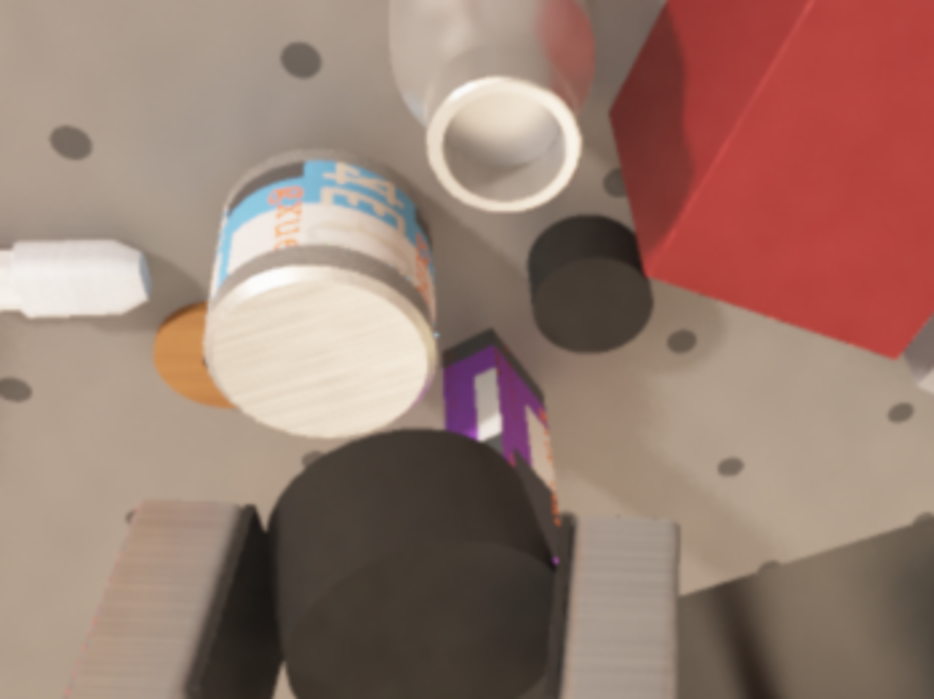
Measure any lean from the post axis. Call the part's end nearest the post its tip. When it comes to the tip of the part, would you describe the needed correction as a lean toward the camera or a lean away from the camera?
Toward
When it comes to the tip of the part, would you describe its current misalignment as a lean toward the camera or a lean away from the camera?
Away
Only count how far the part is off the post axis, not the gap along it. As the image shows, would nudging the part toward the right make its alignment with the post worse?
No
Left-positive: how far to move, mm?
-17 mm
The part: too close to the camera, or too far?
Too close
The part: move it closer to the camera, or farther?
Farther
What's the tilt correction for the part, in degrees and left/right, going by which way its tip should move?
11° right
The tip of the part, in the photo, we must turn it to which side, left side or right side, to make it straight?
right
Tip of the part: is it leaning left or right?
Left.
